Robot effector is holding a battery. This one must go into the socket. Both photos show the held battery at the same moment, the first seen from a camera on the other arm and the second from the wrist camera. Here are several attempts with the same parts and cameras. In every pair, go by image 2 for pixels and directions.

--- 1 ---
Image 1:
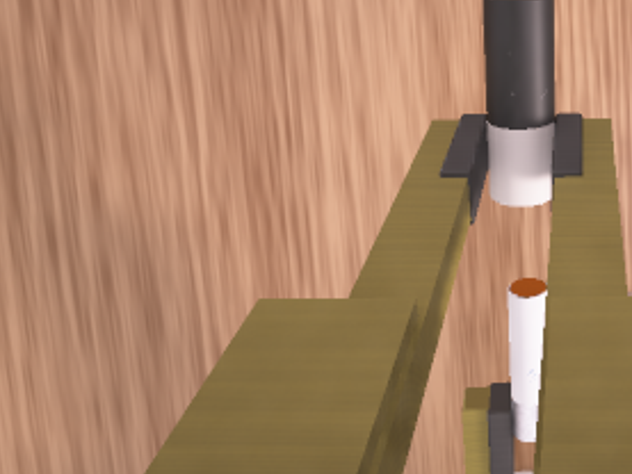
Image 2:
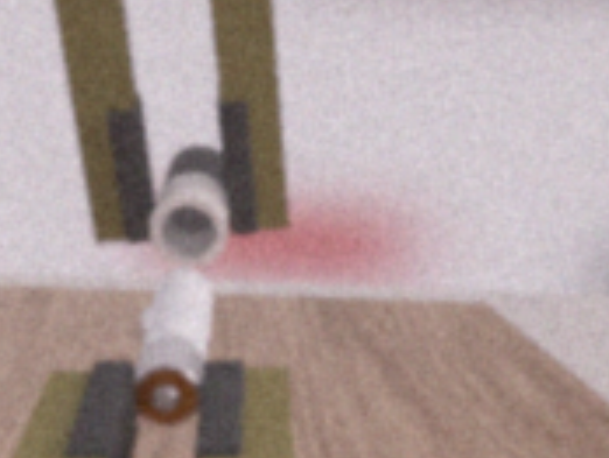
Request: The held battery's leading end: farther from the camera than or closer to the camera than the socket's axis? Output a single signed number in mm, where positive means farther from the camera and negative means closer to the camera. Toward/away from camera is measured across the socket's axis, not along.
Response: 4
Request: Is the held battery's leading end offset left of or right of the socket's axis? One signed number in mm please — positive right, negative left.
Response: 1
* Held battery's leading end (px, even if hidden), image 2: [183, 295]
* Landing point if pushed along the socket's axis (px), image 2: [191, 250]
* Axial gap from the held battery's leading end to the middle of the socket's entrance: 28 mm

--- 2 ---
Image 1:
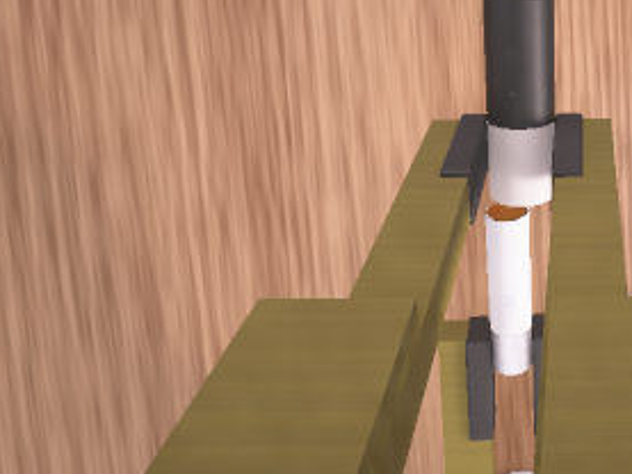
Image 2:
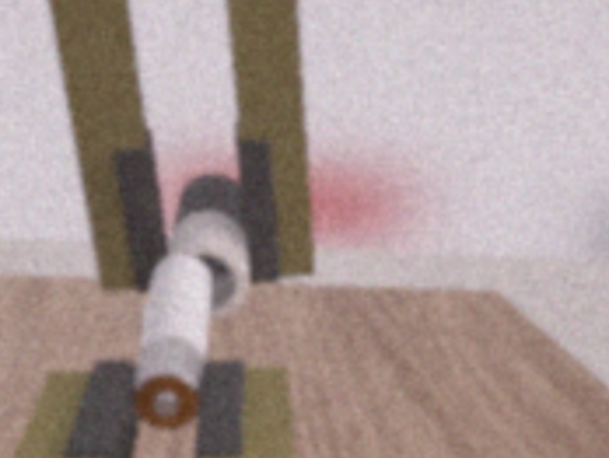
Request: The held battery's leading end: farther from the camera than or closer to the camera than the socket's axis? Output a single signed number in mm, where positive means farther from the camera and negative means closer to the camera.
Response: -1
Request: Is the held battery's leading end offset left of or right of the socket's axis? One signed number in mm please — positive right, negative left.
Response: -4
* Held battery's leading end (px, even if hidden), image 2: [182, 280]
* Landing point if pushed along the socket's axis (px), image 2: [183, 273]
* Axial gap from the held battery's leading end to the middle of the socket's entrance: 3 mm

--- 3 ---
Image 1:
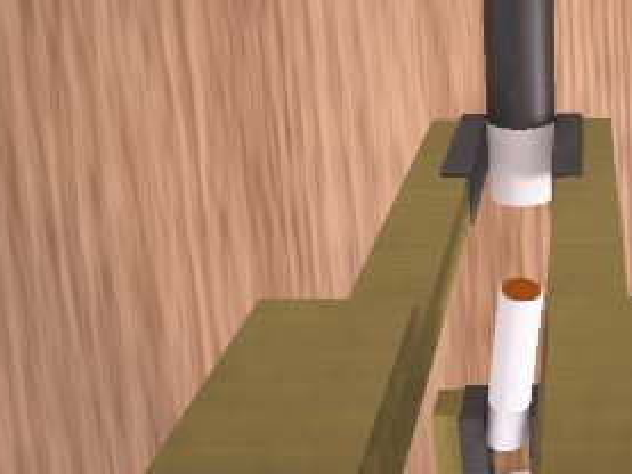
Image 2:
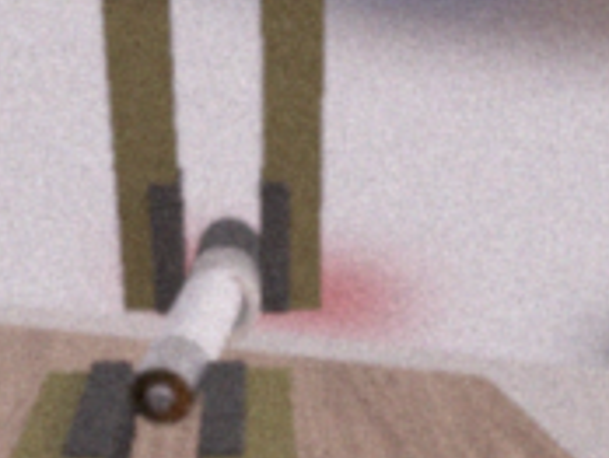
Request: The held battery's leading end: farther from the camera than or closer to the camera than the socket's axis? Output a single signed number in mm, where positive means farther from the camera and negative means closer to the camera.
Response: -9
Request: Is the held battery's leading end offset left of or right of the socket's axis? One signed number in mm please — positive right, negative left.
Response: -2
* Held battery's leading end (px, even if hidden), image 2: [213, 296]
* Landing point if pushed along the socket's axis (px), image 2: [218, 265]
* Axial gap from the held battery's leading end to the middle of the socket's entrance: 20 mm
